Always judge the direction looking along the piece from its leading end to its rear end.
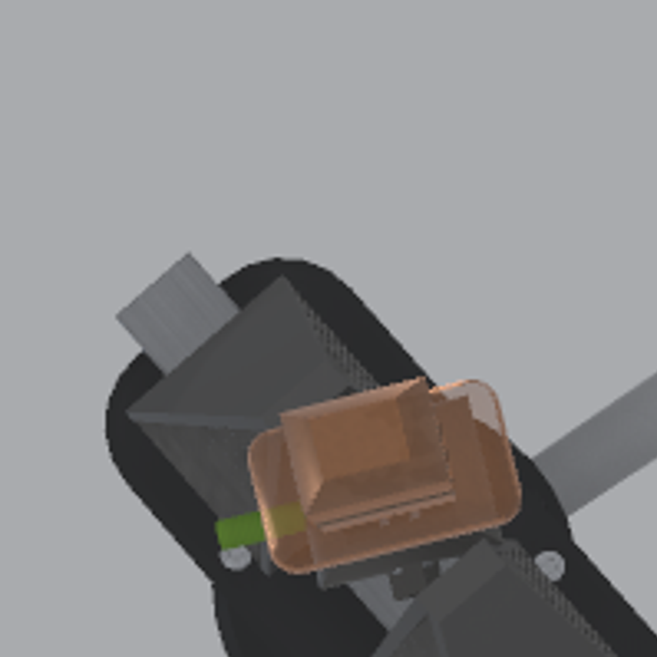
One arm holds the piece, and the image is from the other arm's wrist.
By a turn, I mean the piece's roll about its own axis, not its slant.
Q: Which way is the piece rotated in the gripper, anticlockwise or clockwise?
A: Clockwise

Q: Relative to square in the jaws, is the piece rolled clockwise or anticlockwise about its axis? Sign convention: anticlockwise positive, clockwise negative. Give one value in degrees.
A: -27
